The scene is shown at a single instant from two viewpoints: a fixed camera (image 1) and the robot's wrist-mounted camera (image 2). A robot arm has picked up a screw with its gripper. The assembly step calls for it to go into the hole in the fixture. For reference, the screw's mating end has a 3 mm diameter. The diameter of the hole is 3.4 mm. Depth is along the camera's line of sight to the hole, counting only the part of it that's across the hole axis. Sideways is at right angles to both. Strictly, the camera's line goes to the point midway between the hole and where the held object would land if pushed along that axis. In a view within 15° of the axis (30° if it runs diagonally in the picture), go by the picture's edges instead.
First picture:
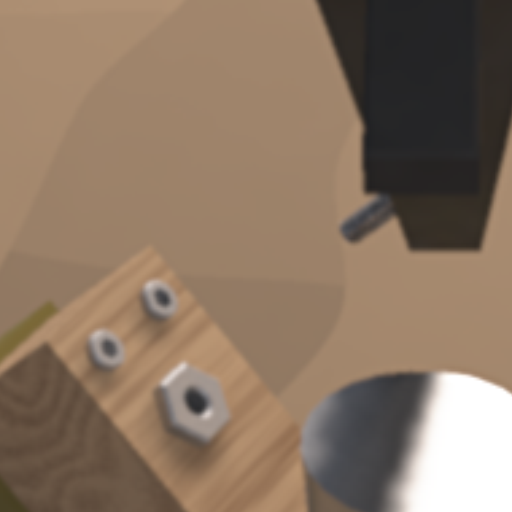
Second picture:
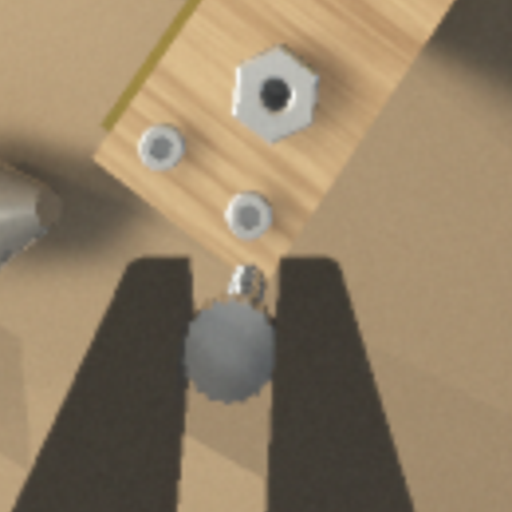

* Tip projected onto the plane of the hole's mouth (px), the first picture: (138,376)
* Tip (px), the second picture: (248,281)
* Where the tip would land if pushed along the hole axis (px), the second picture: (273,179)
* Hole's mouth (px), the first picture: (198,401)

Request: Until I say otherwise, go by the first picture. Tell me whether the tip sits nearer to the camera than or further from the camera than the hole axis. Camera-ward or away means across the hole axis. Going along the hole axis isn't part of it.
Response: Nearer

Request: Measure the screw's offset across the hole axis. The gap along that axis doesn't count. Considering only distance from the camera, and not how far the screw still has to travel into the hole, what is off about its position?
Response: It is too close to the camera
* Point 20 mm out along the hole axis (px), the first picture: (300,334)
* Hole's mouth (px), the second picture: (275,95)
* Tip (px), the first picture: (350,232)
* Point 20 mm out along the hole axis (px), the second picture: (264,130)
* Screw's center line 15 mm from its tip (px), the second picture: (233,339)
